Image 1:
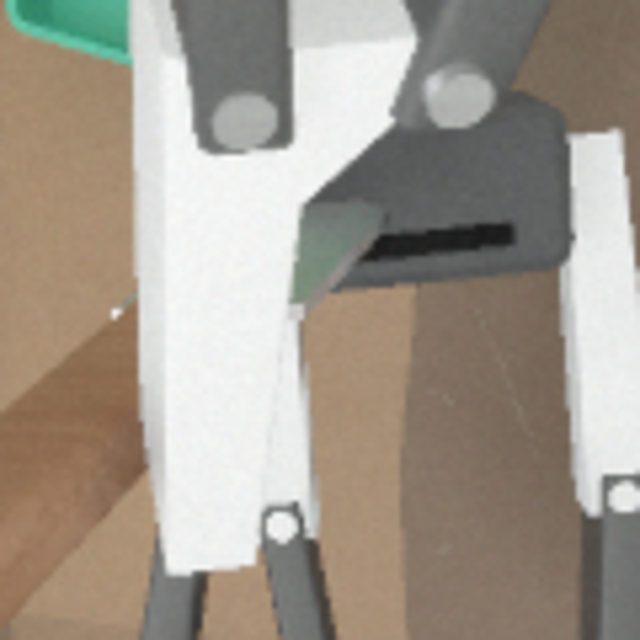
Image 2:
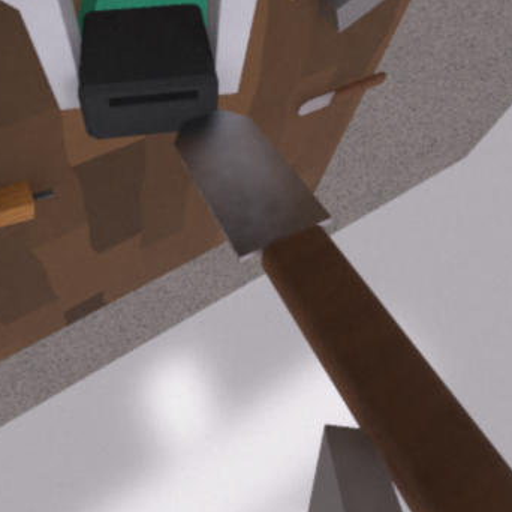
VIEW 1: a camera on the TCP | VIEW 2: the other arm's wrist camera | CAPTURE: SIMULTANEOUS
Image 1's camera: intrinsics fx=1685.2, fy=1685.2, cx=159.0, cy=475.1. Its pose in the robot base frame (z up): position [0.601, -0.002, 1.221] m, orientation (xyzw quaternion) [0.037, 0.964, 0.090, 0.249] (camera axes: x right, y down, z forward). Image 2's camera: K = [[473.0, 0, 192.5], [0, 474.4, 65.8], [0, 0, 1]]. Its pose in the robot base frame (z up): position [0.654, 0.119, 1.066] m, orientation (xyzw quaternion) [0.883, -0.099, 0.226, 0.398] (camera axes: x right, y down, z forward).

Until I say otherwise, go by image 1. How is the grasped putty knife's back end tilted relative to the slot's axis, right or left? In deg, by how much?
Left, 15 degrees
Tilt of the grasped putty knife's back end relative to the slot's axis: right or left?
Left
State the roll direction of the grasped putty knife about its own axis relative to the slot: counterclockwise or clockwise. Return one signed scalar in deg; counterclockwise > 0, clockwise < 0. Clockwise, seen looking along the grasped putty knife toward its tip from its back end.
0
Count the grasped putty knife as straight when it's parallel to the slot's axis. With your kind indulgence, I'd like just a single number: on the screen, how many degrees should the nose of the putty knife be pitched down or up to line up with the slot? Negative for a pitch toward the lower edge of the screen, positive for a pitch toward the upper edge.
-10°
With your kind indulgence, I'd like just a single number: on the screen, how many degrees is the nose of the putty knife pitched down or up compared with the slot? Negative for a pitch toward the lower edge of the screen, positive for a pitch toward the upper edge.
+10°
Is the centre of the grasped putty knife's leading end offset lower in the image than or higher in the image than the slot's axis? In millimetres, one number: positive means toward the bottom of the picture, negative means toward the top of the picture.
-5.4
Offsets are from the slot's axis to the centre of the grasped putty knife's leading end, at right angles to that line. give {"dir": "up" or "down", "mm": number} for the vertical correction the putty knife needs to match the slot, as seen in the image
{"dir": "down", "mm": 5.4}
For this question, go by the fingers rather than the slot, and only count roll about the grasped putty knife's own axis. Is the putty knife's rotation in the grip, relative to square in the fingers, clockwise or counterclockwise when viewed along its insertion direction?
Counterclockwise
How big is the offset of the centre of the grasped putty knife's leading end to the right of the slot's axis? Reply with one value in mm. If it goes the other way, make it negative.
-14.9
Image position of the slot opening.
(421, 243)
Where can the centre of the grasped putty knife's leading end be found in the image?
(319, 206)
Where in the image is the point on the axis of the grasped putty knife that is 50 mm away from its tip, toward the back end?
(198, 322)
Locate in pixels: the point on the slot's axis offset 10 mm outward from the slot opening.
(424, 253)
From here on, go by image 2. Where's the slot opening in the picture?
(153, 99)
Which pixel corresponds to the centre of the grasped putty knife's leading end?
(201, 116)
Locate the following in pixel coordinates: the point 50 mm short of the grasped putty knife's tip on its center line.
(293, 249)
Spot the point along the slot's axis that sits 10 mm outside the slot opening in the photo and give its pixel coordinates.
(156, 125)
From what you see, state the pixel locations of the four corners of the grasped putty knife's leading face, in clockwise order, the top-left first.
(182, 121), (220, 109), (220, 111), (183, 123)
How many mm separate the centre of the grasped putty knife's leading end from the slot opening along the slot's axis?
2.2 mm
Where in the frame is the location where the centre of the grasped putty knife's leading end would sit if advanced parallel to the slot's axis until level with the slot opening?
(200, 111)
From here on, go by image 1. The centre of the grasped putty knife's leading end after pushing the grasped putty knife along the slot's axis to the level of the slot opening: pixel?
(319, 204)
